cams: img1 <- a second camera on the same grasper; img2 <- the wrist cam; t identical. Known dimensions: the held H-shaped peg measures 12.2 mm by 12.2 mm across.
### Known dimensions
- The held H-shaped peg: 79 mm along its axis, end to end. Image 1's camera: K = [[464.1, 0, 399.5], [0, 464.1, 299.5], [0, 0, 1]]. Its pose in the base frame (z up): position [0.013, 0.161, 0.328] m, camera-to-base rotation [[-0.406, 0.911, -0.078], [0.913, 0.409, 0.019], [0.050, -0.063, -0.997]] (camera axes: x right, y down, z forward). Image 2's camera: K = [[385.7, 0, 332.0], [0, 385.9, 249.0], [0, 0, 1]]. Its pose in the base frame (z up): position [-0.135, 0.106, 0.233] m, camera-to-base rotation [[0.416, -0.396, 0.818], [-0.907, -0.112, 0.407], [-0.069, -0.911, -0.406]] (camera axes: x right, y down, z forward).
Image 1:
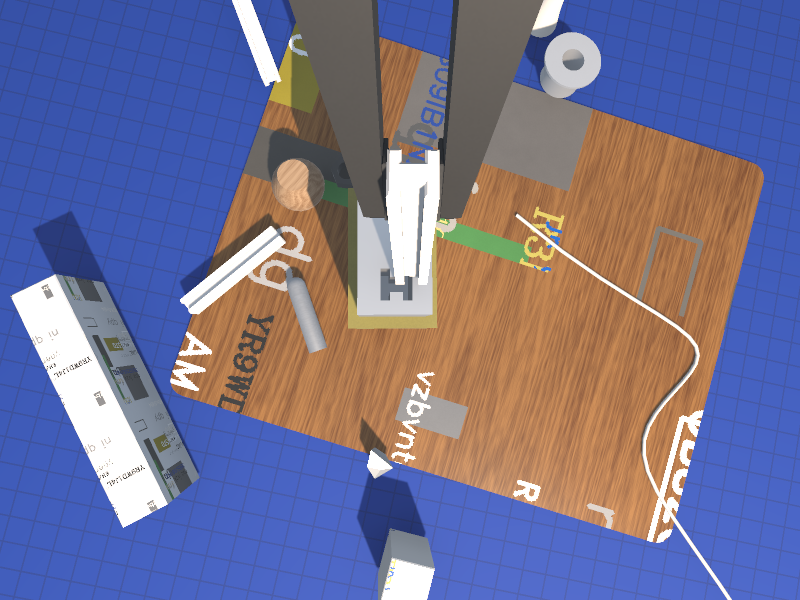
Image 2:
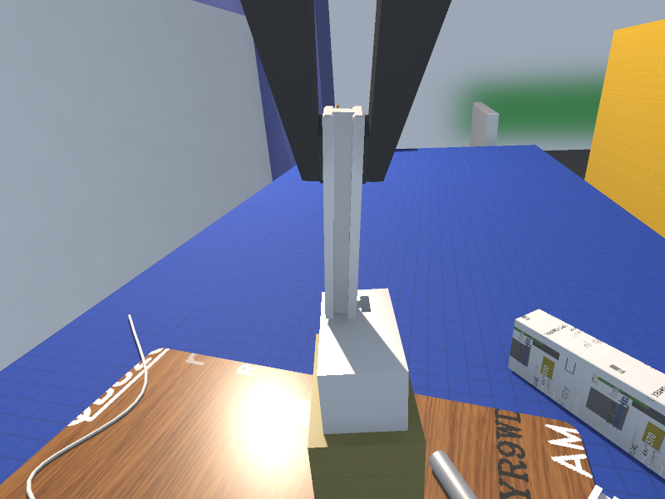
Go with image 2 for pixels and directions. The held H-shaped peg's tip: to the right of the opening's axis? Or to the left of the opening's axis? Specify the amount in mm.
6 mm left

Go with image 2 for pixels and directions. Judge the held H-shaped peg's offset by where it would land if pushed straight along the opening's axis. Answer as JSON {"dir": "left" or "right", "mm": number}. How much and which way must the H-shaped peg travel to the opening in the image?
{"dir": "right", "mm": 6}

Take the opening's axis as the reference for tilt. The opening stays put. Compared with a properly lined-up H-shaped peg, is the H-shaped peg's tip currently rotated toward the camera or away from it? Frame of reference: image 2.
The tip is rotated 9° away from the camera.

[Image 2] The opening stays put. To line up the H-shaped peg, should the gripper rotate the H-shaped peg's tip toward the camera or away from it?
Rotate the tip 9° toward the camera.

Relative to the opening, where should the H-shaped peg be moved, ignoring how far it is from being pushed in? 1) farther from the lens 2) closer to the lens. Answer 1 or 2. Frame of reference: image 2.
1

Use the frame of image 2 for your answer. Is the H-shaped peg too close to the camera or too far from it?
Too close

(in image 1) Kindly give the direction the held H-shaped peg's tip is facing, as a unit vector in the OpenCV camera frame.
[0.02, 0.22, 0.97]

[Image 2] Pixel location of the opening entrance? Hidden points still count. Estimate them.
[354, 304]

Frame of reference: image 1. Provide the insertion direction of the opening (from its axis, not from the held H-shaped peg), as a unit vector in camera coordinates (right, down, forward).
[-0.05, 0.06, 1.00]

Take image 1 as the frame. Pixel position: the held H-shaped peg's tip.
[411, 270]

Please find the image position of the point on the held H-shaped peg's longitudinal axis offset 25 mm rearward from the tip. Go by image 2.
[341, 259]

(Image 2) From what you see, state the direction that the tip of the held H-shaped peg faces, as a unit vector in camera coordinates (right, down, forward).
[0.00, 0.84, 0.55]

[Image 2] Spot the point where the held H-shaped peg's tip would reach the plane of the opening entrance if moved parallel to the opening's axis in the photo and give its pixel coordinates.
[341, 312]

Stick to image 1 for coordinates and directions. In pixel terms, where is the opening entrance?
[396, 284]

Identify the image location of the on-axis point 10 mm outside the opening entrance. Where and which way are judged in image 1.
[397, 282]

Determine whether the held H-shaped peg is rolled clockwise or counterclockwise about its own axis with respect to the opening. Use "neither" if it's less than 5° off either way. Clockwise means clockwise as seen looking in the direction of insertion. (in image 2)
neither

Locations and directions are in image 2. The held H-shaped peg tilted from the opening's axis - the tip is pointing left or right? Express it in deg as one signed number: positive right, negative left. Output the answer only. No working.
-4

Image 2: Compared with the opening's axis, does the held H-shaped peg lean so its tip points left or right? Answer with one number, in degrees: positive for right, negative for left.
-4

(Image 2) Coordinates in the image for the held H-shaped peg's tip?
[340, 309]

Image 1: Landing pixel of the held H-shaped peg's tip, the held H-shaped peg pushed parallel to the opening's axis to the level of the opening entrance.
[411, 270]

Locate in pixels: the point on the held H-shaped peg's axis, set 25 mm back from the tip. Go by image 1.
[411, 249]

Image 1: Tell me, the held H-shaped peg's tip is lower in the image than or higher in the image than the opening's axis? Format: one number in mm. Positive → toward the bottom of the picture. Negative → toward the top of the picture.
-6
